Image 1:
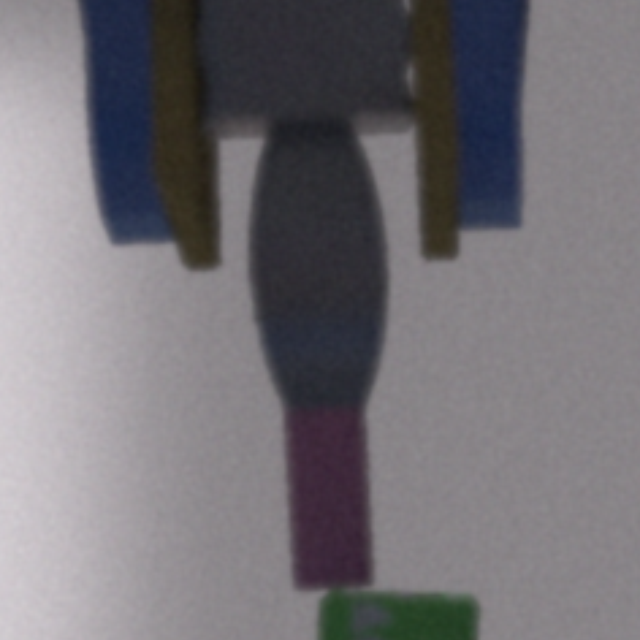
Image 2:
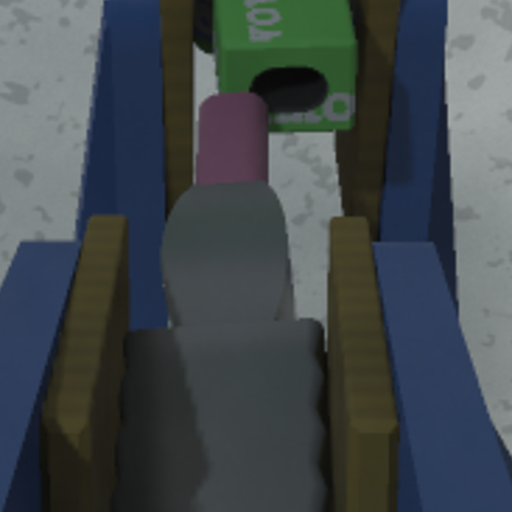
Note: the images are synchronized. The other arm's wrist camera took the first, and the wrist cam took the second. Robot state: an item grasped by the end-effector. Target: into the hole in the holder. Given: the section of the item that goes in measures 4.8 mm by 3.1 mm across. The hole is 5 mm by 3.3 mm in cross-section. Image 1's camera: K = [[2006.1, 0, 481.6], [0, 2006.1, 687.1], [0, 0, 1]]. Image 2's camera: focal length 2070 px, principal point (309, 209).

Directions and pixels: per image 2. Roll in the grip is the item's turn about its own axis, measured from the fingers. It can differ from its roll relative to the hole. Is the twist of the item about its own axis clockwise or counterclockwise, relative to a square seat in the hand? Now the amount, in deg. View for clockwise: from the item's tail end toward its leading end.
Counterclockwise, 6°

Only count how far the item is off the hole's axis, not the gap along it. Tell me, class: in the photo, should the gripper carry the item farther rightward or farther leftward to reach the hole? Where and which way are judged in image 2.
It should carry it farther rightward.

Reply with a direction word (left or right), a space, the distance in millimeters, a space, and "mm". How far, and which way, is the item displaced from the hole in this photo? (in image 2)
left 3.9 mm

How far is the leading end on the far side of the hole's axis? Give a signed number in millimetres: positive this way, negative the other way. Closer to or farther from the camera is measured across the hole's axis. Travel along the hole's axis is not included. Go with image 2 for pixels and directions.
0.8

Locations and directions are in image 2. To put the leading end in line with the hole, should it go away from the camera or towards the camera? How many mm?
Towards, 0.8 mm

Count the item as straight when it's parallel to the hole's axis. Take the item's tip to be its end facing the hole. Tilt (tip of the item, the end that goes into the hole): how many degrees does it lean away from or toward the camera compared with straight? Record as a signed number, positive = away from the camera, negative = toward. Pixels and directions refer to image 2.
-2°

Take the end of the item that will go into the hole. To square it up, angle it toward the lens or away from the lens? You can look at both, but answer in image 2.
Away from the lens

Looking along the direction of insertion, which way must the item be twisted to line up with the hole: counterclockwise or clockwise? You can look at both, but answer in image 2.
clockwise

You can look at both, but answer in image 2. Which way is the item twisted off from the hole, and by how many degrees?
Counterclockwise, 6°

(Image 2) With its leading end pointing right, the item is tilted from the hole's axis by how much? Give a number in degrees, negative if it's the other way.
4

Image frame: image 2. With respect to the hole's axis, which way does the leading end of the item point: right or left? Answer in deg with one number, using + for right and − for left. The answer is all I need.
4

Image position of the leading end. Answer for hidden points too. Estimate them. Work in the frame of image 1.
(333, 587)

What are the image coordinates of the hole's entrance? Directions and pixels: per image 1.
(400, 594)

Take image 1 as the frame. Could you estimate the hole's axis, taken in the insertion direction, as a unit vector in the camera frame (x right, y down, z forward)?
[-0.03, 1.00, 0.09]

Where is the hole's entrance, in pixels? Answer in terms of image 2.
(288, 90)

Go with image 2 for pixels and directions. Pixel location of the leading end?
(233, 110)

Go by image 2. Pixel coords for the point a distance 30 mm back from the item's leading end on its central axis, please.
(226, 421)

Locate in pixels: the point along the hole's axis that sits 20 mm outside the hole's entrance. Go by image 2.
(315, 269)

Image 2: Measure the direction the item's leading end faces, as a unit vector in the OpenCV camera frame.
[-0.02, -0.63, 0.78]

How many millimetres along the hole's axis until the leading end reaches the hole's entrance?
0.3 mm

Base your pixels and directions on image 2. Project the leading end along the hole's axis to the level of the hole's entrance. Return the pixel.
(232, 107)

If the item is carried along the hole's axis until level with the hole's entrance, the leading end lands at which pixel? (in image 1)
(333, 593)

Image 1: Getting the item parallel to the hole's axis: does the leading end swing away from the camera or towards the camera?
Towards

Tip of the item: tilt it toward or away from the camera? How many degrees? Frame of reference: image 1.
Toward, 3°
